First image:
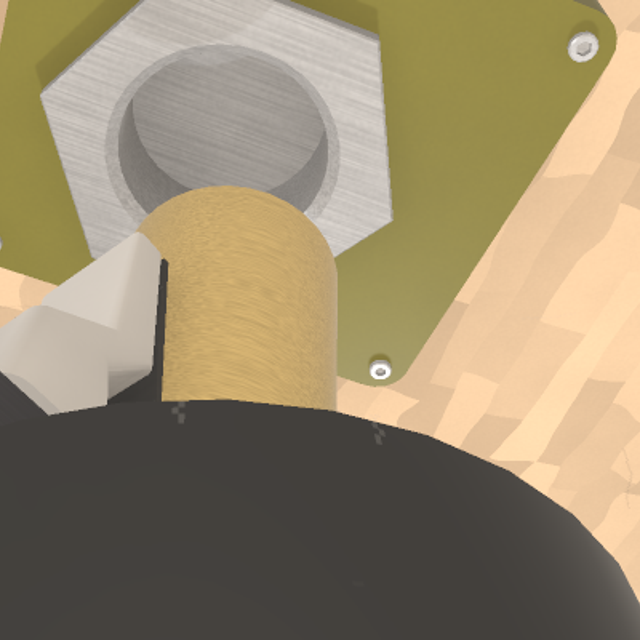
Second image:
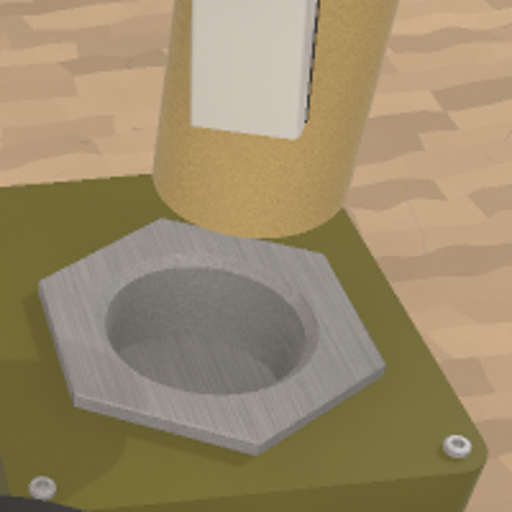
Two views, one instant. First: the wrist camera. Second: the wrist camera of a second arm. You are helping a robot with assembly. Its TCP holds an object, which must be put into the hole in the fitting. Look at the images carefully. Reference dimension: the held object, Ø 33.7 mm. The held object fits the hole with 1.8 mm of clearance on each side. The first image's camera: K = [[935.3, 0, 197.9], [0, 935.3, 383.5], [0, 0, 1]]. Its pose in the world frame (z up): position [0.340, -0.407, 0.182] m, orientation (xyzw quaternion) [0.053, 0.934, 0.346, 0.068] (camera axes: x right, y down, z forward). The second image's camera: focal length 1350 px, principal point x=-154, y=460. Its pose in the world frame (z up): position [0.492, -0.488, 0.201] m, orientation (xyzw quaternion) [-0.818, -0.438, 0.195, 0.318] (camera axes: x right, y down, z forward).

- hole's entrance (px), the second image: x=205, y=319

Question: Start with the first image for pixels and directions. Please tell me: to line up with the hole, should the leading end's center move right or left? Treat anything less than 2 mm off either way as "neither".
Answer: left

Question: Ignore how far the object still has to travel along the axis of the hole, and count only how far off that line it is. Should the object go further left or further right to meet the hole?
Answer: left
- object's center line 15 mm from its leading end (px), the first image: x=219, y=339
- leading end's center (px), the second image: x=249, y=176
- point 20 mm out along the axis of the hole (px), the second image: x=222, y=233
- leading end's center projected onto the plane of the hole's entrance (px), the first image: x=239, y=194
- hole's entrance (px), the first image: x=221, y=161
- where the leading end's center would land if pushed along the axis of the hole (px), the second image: x=223, y=299
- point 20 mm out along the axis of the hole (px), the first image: x=212, y=220

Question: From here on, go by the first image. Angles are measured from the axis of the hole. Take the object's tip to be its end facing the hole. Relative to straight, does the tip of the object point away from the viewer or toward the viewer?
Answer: away

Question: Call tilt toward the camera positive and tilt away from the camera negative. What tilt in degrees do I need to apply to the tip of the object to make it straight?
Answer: +2.2°
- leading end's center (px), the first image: x=229, y=283

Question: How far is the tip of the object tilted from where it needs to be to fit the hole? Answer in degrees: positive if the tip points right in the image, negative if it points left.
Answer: +2.0°
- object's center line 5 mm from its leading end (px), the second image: x=254, y=153

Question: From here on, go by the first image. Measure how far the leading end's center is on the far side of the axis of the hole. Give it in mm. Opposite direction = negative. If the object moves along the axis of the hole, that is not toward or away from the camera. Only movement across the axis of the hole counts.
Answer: 6.1
